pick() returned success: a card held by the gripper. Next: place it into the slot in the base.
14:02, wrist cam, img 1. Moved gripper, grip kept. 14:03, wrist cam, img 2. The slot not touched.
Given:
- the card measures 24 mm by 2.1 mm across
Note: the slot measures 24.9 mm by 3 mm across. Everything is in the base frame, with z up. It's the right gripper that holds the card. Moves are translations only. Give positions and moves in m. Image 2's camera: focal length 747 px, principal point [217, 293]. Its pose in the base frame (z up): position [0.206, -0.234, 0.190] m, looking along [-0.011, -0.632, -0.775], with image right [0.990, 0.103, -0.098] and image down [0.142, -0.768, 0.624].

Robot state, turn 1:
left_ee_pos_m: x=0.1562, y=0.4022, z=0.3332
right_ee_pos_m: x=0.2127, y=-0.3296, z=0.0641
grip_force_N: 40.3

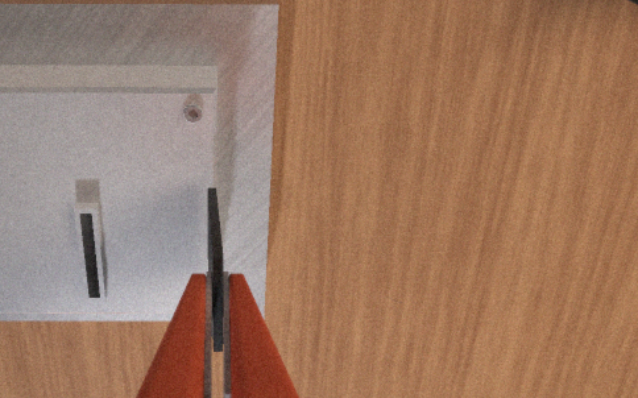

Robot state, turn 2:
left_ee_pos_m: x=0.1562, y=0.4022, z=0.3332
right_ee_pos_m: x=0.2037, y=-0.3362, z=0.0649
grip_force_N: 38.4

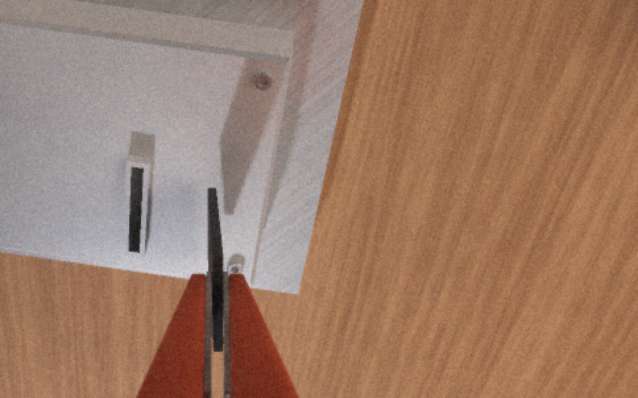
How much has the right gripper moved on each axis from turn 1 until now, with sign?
x=-0.0090, y=-0.0066, z=0.0008
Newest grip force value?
38.4 N
